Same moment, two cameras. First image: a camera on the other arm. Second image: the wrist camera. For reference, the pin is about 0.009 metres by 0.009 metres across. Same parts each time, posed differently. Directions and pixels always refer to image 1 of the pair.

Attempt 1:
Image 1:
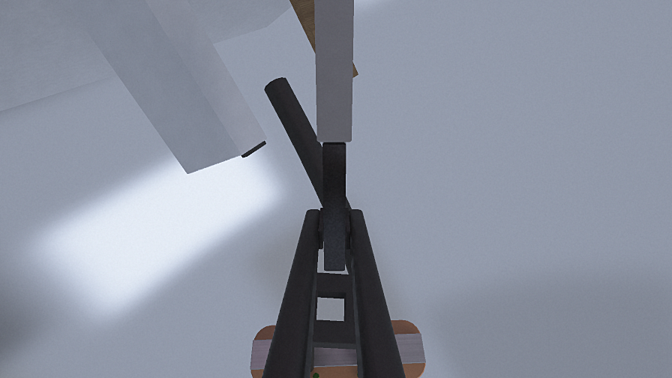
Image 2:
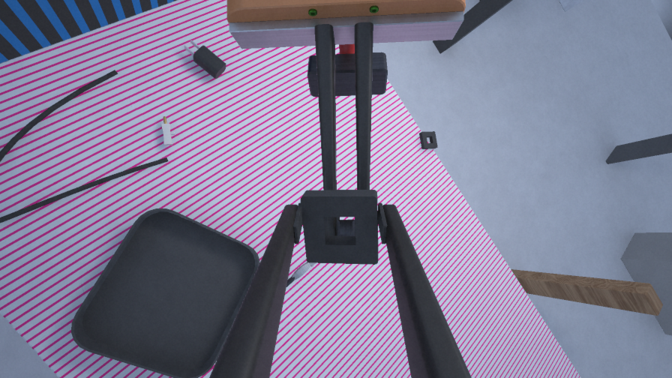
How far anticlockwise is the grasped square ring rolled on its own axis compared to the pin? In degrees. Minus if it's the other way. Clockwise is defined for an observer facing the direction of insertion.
0

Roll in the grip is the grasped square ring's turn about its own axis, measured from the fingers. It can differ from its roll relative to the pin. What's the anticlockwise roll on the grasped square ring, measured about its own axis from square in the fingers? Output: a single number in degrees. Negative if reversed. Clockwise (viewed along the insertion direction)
+3

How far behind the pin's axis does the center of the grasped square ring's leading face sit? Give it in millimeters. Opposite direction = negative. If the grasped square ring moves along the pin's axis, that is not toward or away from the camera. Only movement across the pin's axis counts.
-1.0

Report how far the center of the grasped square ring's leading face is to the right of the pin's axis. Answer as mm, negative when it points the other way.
-1.3

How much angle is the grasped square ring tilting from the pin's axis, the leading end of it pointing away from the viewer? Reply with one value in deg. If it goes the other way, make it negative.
-31
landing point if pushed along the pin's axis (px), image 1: (331, 268)
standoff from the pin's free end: 20.0 mm

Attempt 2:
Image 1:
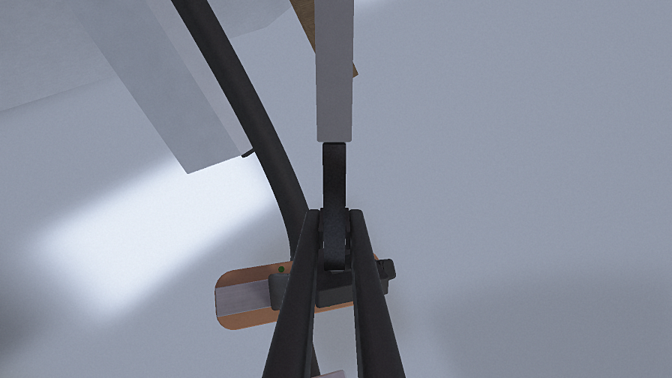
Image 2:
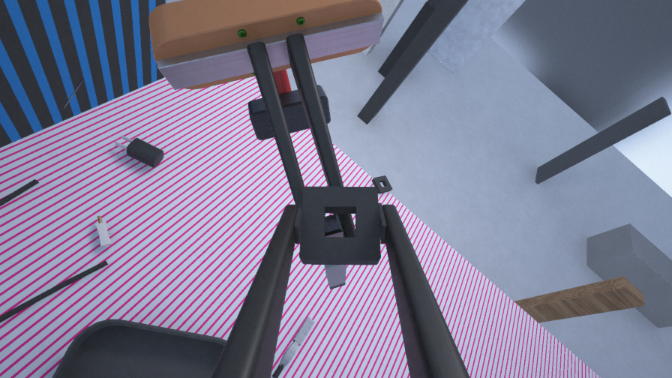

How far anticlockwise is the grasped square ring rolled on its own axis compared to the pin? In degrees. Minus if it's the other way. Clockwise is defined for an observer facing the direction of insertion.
-17

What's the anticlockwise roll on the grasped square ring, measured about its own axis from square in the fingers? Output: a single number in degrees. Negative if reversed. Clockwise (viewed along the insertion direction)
0

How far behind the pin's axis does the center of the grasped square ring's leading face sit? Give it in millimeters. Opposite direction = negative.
+3.1

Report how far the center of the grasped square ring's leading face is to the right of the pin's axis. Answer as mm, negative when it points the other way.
+3.5

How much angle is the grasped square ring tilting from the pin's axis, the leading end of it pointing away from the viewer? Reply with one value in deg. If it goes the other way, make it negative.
0
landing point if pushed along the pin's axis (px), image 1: (342, 263)
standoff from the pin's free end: 0.2 mm

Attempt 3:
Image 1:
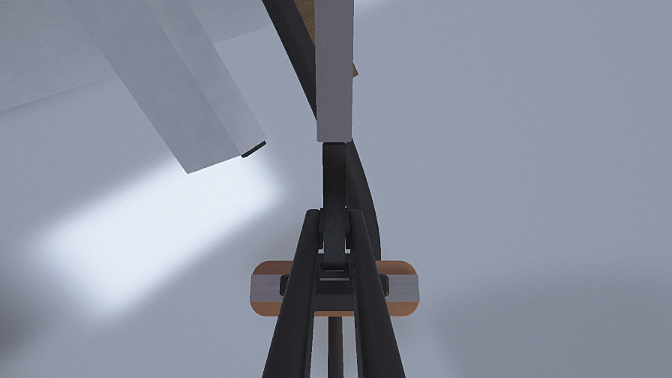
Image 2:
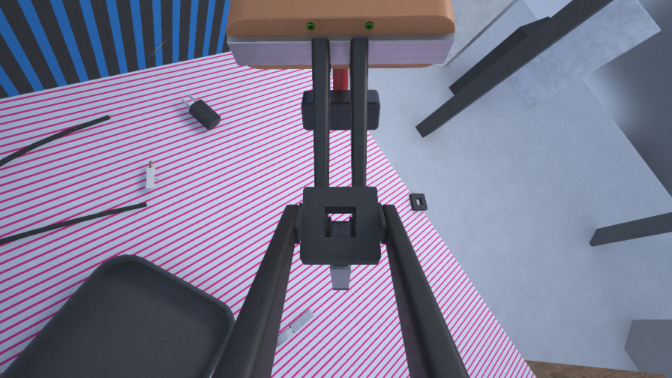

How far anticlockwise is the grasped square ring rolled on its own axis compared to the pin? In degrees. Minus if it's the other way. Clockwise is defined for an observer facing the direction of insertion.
0

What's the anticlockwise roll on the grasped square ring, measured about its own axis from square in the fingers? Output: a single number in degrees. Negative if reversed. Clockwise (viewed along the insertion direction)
0

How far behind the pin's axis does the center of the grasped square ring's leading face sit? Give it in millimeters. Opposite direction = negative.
0.0

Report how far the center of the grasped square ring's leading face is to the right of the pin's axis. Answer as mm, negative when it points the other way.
0.0

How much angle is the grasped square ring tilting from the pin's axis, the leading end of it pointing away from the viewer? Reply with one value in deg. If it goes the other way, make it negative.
0
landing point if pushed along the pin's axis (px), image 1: (334, 266)
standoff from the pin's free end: 2.3 mm
